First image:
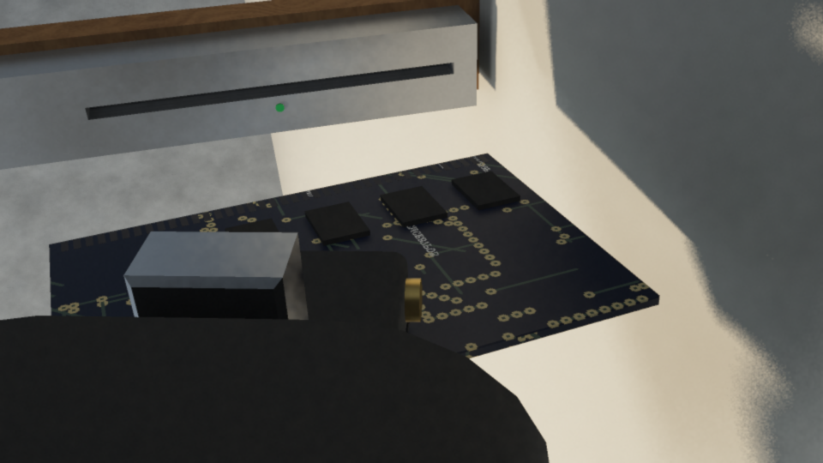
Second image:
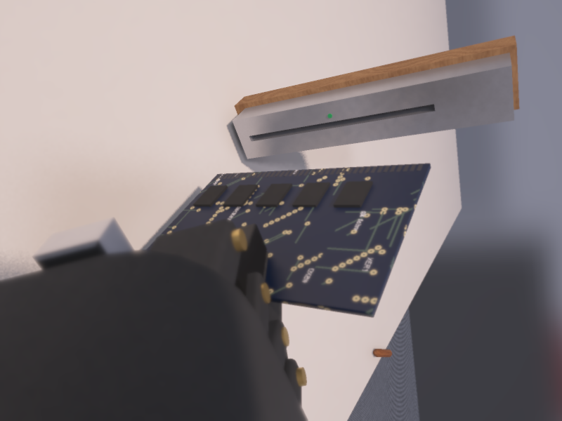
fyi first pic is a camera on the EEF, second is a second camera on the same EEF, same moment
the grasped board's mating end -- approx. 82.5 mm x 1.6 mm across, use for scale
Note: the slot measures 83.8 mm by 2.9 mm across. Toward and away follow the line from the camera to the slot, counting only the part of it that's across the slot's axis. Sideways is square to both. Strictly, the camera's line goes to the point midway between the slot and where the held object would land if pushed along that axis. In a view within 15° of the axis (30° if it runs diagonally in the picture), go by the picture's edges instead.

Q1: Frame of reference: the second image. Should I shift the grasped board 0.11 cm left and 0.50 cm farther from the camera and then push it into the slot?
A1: Not yet. Swing the grasped board's tail end 3 degrees right and 7 degrees closer to the camera, pivoting on its leading end. Then make that move, and push it straight in.
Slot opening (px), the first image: (277, 90)
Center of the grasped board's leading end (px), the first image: (285, 198)
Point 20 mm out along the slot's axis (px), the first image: (288, 125)
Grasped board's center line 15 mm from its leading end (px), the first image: (306, 234)
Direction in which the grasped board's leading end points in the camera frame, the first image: [-0.36, -0.44, 0.82]
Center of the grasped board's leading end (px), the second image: (308, 170)
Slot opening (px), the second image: (332, 124)
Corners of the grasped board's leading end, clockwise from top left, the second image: (221, 173), (423, 163), (424, 167), (222, 176)
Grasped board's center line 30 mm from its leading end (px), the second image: (269, 226)
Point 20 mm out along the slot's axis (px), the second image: (319, 146)
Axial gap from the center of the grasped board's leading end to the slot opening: 4.57 cm
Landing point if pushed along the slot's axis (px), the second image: (340, 117)
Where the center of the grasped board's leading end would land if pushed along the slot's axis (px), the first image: (261, 104)
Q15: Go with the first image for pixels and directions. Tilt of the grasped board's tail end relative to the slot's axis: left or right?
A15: Right
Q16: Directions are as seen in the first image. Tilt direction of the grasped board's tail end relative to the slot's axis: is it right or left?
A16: Right
